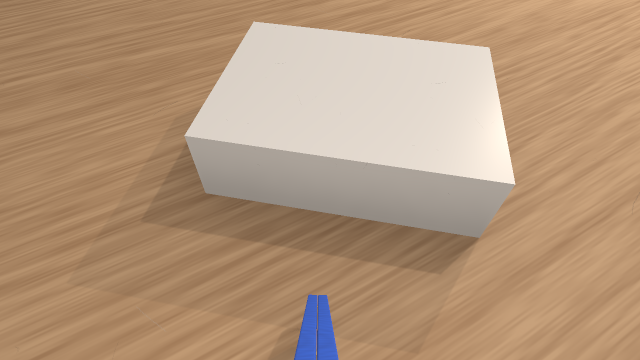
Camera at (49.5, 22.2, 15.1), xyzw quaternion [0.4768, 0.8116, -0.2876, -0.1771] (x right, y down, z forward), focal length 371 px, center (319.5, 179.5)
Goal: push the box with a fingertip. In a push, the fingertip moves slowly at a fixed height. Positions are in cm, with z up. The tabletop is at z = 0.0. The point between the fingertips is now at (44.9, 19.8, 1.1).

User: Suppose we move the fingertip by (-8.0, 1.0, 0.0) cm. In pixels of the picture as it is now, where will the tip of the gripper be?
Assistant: (414, 177)

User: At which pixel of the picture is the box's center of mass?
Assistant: (353, 117)

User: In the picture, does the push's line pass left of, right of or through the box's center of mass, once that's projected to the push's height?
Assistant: Right of it

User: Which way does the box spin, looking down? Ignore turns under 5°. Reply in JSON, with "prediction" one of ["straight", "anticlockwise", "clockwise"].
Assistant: {"prediction": "anticlockwise"}

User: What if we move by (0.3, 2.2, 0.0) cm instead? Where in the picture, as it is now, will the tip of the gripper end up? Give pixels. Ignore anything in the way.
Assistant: (367, 343)

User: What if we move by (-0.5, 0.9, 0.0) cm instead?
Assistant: (345, 306)

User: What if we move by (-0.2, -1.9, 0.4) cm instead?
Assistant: (276, 276)
